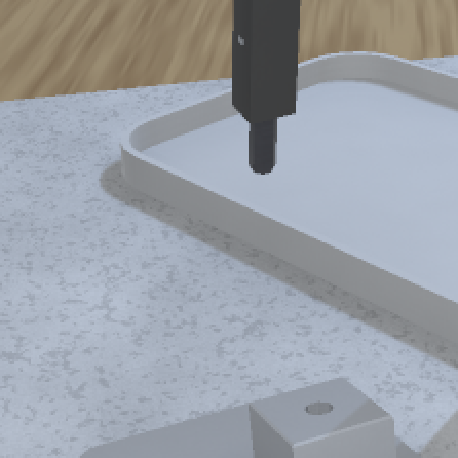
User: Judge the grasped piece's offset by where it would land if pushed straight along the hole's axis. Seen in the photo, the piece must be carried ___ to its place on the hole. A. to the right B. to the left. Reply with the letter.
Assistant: A
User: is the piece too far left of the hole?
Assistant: yes
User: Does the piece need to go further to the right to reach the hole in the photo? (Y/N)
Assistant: Y
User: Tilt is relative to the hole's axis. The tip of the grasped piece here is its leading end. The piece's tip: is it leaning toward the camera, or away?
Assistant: away
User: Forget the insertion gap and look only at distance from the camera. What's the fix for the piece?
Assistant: Move it away from the camera.
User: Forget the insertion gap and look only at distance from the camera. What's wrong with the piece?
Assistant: Too close to the camera.
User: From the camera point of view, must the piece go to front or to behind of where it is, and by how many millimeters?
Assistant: To behind, 2.0 mm
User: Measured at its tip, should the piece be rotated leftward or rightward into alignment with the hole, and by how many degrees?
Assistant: Rightward, 6.2°
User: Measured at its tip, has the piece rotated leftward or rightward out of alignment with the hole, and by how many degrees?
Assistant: Leftward, 6.2°
